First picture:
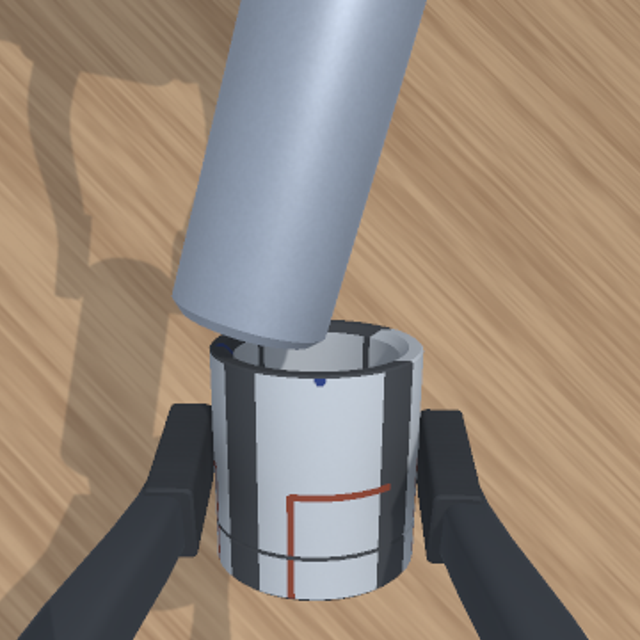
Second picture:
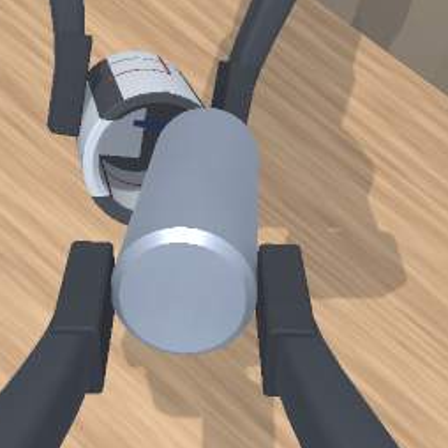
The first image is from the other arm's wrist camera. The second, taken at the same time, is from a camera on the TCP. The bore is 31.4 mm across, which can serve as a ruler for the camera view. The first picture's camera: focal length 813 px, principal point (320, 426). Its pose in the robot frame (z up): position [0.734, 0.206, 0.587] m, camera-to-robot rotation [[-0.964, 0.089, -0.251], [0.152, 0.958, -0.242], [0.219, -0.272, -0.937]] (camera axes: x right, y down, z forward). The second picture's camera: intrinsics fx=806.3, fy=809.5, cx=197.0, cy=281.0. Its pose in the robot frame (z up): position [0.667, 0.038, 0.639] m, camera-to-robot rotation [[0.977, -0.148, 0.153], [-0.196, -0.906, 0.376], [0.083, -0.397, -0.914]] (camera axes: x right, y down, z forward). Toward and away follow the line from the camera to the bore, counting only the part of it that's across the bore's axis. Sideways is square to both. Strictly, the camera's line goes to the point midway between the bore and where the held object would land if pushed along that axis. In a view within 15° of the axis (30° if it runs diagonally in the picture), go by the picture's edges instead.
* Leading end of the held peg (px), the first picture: (247, 325)
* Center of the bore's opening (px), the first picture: (316, 344)
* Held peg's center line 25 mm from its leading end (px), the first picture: (284, 186)
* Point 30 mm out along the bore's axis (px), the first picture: (317, 178)
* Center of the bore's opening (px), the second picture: (155, 164)
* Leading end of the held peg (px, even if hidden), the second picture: (207, 156)
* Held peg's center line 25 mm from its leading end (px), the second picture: (200, 192)
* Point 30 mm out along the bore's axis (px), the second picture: (175, 209)
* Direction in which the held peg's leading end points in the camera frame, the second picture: [0.07, -0.49, 0.87]
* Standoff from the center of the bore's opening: 5.0 mm
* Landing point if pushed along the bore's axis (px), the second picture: (203, 149)
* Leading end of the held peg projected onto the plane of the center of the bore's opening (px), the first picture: (247, 352)
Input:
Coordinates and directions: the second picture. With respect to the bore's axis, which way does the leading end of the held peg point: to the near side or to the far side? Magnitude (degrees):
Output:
Far side, 8 deg
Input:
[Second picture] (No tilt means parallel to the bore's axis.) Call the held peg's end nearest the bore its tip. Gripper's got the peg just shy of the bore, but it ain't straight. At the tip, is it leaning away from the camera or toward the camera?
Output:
Away
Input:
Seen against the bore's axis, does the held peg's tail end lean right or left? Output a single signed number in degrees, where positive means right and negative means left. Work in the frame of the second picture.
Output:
-14
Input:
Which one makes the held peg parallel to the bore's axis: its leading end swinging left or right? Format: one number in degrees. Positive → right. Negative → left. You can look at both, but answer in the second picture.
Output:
-14
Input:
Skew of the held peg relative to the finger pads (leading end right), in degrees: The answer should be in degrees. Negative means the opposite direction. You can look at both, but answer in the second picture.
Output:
4
